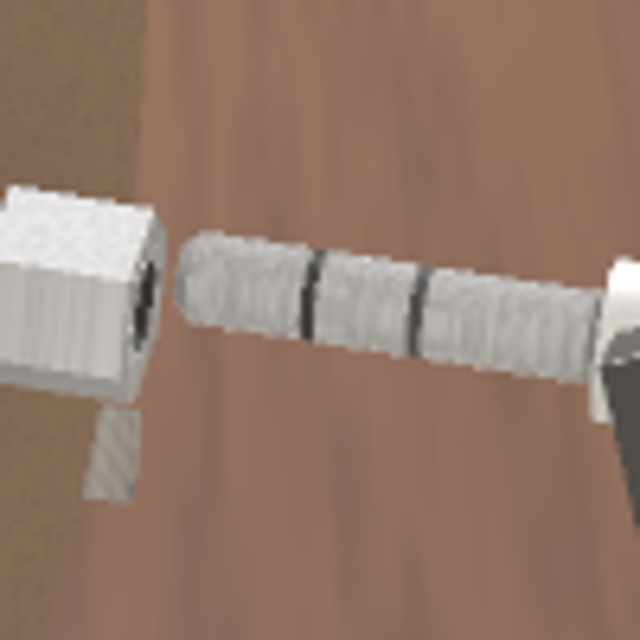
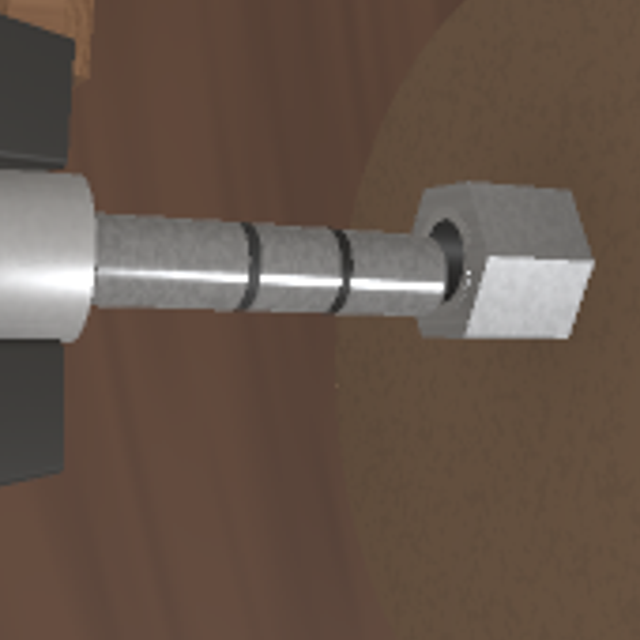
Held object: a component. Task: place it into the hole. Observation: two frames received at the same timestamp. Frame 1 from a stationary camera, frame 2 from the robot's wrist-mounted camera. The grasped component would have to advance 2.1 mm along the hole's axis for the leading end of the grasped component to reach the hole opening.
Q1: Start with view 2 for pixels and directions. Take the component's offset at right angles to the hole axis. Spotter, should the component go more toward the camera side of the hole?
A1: No
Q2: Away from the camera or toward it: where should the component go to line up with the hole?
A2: Away from it
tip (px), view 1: [182, 275]
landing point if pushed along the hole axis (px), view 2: [457, 277]
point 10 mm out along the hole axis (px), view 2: [334, 256]
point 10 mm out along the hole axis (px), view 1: [285, 330]
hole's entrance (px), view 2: [443, 261]
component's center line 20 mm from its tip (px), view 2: [201, 264]
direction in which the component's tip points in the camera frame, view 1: [-0.99, -0.15, 0.06]
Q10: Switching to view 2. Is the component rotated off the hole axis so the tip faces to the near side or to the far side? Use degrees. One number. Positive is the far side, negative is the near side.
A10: 0.8
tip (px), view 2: [434, 276]
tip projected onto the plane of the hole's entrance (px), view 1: [151, 270]
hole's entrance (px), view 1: [143, 307]
